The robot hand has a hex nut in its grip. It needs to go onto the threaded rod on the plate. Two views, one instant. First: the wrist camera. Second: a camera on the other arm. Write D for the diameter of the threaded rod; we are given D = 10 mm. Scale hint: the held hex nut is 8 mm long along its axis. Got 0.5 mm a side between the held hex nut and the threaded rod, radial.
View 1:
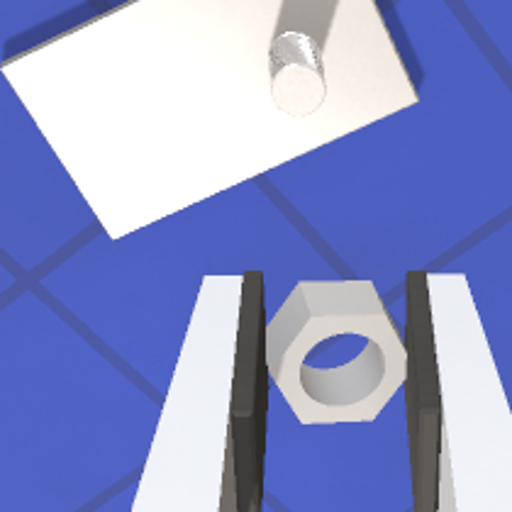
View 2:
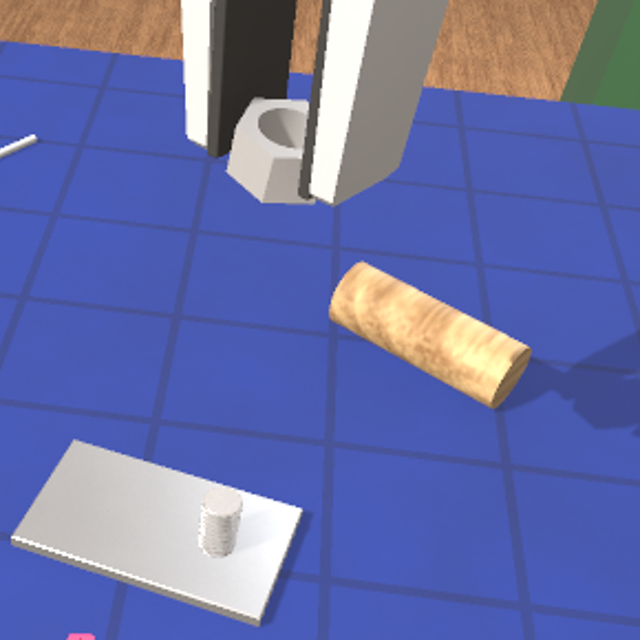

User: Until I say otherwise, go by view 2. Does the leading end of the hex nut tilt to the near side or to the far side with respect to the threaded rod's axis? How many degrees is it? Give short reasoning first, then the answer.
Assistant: Leading end at (277, 174)
10 mm back along its center line: (292, 119)
If it were straight, that would be at (287, 115)
The difference has a component of 2.7 px to the near side
At about 2.9 px/mm, that's 2.7 / 2.9 = 0.9 mm
Its tail end leans asin(0.9 / 10) = 5° that way, so its leading end points to the far side
=> far side, 5 degrees
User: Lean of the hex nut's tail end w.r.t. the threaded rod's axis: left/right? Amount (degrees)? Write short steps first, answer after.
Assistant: Leading end at (277, 174)
10 mm back along its center line: (292, 119)
If it were straight, that would be at (287, 115)
The difference has a component of 6.1 px right
At about 6.14 px/mm, that's 6.1 / 6.14 = 1.0 mm
Its tail end leans asin(1.0 / 10) = 6° that way, so its leading end points left
=> right, 6 degrees
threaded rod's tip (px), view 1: (298, 91)
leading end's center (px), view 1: (329, 333)
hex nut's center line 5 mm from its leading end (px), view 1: (337, 355)
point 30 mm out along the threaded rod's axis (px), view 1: (306, 166)
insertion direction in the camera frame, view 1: [-0.11, -0.61, 0.79]
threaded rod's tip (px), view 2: (222, 500)
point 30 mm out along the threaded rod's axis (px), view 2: (237, 405)
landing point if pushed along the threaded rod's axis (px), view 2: (227, 499)
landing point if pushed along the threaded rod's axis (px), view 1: (300, 84)
